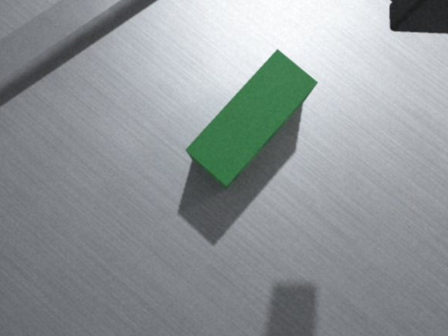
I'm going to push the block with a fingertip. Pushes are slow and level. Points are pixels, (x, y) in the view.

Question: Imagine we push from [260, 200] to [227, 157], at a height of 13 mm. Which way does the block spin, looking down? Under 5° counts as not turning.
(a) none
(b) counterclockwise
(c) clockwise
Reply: c
